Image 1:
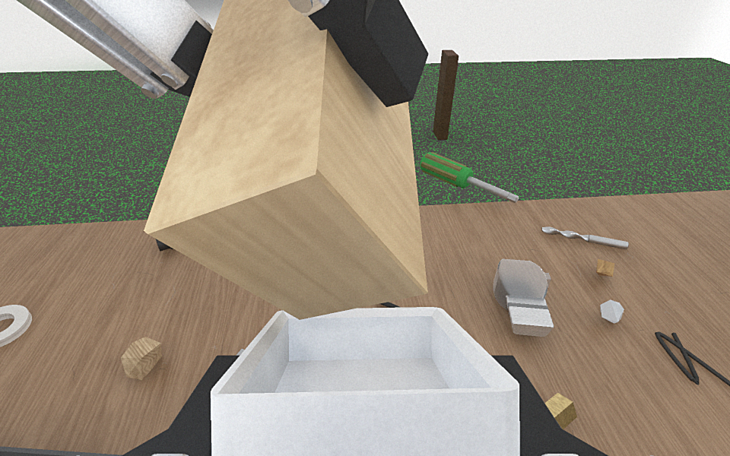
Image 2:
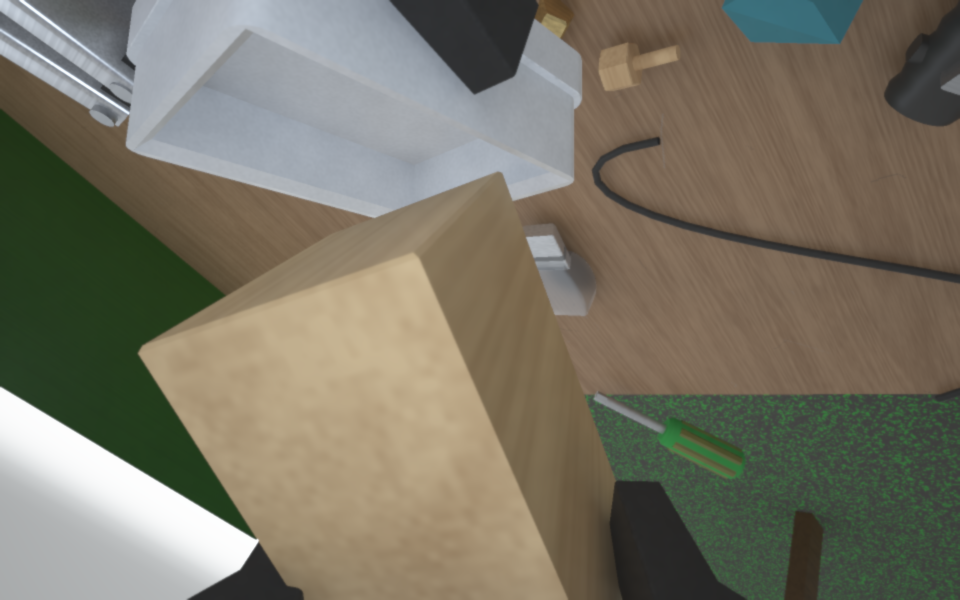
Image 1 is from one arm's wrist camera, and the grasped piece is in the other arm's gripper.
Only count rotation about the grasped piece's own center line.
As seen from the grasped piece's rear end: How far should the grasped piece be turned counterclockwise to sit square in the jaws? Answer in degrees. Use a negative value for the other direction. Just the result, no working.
-11.2

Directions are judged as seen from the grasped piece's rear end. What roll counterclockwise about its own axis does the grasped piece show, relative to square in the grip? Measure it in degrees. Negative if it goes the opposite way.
11.2

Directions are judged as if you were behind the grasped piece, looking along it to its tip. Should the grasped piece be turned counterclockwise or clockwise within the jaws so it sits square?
clockwise
